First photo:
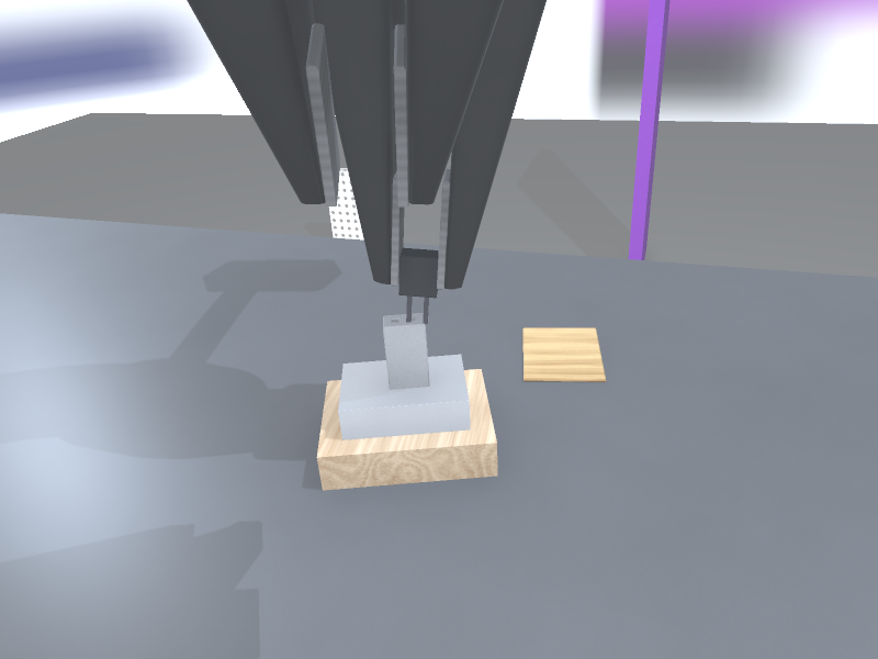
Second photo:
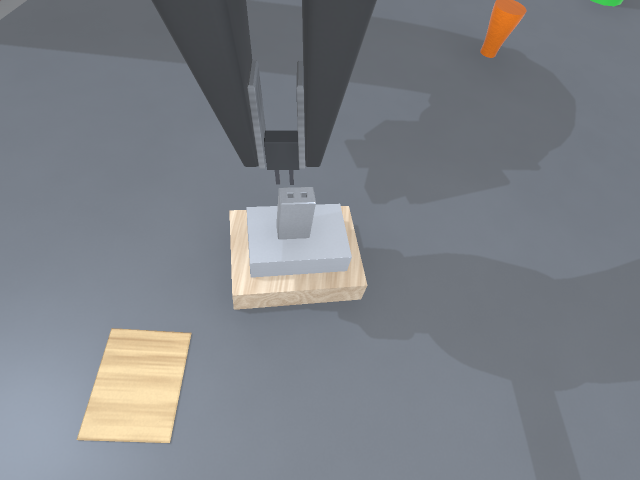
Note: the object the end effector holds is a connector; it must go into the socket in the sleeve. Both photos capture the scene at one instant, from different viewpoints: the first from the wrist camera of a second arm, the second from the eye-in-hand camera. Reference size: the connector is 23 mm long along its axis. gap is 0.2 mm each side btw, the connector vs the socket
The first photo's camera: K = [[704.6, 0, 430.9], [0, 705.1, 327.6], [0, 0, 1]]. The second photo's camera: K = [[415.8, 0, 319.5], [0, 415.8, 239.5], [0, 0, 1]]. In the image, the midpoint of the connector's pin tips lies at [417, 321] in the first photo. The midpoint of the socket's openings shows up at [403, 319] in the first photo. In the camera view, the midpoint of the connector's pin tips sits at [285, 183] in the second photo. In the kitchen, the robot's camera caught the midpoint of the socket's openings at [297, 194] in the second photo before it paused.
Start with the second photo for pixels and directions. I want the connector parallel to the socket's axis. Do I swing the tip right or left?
Left
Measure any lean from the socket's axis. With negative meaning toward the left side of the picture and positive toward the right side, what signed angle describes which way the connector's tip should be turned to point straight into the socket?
-6°
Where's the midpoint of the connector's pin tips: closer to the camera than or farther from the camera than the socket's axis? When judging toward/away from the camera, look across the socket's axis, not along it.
Farther
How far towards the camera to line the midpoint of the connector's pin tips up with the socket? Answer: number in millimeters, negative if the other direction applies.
3.8
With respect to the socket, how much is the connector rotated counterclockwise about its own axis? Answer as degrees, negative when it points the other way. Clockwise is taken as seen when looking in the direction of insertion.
-8
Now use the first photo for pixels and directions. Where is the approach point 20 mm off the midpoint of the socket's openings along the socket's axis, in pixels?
[398, 260]
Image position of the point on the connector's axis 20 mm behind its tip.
[419, 261]
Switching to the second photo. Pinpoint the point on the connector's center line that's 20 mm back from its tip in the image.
[281, 142]
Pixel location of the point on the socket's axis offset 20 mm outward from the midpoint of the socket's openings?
[302, 155]
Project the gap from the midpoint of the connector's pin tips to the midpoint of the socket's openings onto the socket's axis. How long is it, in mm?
1.4 mm
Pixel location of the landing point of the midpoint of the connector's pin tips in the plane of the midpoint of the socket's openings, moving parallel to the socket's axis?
[284, 185]
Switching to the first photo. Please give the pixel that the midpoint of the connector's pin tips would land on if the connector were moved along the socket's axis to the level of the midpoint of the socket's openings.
[417, 325]
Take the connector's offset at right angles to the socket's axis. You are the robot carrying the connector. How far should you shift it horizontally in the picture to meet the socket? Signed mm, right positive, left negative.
-4.1 mm
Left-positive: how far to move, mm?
4.1 mm
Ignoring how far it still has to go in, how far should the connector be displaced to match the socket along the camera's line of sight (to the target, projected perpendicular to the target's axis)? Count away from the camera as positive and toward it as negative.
+4.7 mm
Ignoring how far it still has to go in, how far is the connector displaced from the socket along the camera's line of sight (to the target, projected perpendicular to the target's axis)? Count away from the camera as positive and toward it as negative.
-4.7 mm
